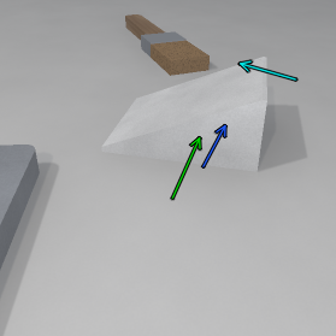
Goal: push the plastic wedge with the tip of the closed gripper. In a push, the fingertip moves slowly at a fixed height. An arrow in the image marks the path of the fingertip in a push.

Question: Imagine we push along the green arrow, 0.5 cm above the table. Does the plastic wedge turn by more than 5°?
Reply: No.

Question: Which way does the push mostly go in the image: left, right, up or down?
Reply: up
